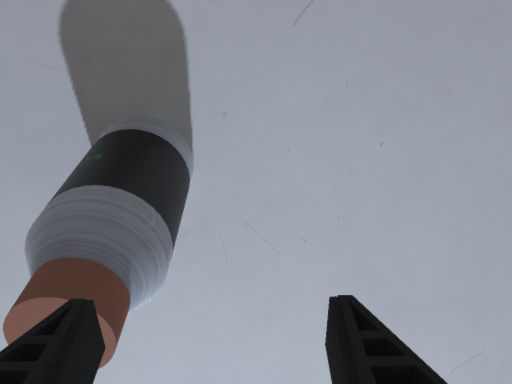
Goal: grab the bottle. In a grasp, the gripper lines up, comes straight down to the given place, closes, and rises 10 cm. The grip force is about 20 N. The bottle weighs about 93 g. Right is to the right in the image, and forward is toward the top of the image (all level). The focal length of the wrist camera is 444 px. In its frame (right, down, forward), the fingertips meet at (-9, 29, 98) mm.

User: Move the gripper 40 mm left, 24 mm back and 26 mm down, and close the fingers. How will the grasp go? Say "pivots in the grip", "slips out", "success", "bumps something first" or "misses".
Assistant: success

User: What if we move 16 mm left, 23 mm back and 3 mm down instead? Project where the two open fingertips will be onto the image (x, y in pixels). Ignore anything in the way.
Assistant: (54, 381) and (254, 379)

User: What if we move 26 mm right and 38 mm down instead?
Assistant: (226, 226) and (396, 224)

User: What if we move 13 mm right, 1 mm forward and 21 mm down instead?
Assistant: (174, 258) and (367, 256)

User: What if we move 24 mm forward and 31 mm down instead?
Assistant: (119, 164) and (316, 161)
